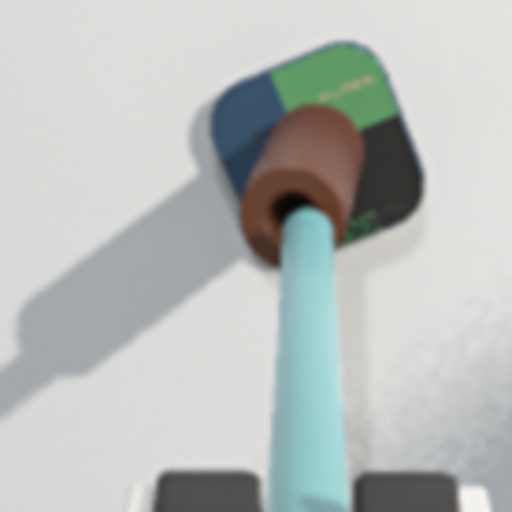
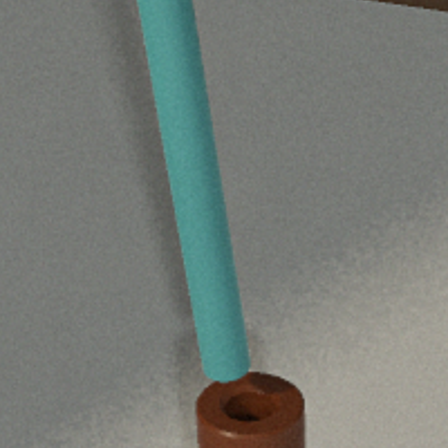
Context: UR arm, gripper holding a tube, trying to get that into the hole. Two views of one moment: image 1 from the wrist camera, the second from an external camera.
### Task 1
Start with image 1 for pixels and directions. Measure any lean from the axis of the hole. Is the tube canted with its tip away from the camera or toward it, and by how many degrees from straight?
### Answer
Tip away from the camera, 6°
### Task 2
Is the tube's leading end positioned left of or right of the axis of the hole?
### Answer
Right
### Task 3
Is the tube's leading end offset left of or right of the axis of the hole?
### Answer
Right
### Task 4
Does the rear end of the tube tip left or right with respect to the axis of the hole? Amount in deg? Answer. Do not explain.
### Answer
Right, 3 degrees
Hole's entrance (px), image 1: (291, 219)
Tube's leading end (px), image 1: (308, 234)
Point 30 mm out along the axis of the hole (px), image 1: (267, 286)
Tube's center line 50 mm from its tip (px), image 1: (307, 329)
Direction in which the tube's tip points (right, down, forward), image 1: [-0.02, -0.39, 0.92]
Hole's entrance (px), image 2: (250, 402)
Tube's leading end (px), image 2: (227, 365)
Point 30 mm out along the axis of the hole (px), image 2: (241, 218)
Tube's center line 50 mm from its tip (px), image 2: (175, 60)
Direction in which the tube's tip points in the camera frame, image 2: [0.12, 0.75, 0.65]
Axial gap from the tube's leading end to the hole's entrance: 6.6 mm
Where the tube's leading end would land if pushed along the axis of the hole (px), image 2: (229, 403)
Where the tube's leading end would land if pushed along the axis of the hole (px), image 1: (312, 220)
